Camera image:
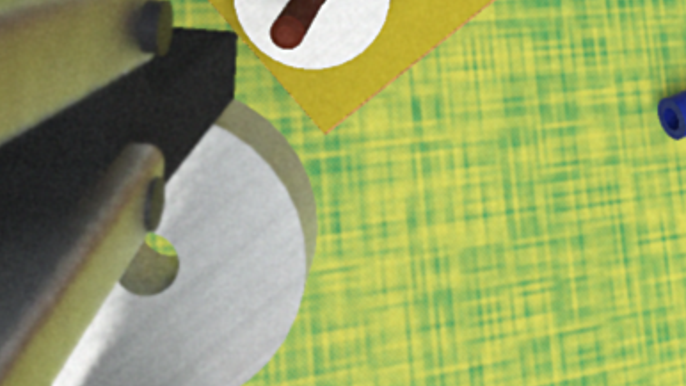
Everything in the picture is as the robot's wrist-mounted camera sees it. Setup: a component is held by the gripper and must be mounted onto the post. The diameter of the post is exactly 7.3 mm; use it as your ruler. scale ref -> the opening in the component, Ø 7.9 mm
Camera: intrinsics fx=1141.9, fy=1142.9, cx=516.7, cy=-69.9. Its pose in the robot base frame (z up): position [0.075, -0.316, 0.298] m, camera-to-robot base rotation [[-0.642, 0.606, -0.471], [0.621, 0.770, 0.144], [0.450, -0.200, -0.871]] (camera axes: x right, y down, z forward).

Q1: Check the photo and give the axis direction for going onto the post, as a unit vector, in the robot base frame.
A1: [-0.52, 0.00, -0.86]
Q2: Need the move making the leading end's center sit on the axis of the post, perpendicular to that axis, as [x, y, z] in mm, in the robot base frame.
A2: [-3.6, -2.1, 2.2]
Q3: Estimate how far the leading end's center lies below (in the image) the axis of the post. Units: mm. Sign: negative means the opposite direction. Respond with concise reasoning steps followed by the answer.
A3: Leading end at (171, 225), post at (285, 34)
Gap along the axis ≈ 89.4 mm
Pushed straight on, it lands at (276, 55)
Its miss has a component of 20.1 px toward the bottom of the picture
Scale that way ≈ 4.71 px/mm
Offset = 20.1 / 4.71 = 4.3 mm
Final answer: +4.3
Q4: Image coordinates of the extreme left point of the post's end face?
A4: (276, 35)
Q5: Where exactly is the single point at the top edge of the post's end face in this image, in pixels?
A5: (285, 25)
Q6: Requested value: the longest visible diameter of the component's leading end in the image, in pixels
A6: 295
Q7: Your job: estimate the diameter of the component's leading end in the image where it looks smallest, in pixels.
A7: 279
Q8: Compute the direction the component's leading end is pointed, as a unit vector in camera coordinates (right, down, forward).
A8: [-0.06, -0.10, 0.99]
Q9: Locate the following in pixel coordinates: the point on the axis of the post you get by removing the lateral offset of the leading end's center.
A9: (186, 194)
